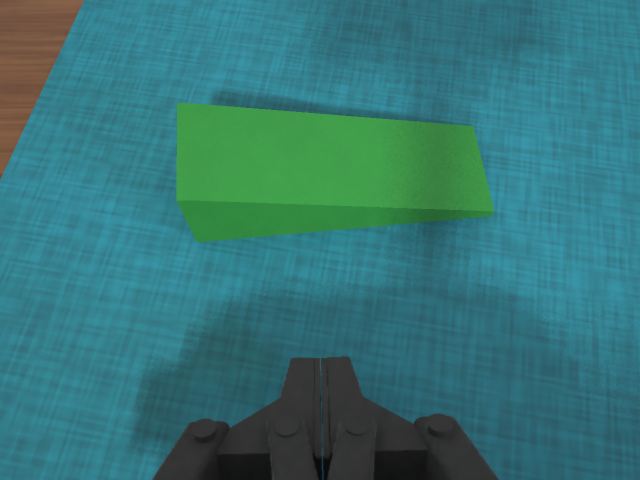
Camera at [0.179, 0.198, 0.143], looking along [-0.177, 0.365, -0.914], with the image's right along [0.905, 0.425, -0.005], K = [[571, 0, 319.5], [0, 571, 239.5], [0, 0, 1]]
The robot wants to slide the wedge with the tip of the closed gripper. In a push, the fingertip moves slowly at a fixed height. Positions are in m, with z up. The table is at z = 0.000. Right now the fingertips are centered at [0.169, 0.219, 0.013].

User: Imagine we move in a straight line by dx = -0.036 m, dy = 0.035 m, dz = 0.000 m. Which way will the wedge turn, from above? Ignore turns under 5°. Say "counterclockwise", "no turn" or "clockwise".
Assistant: clockwise
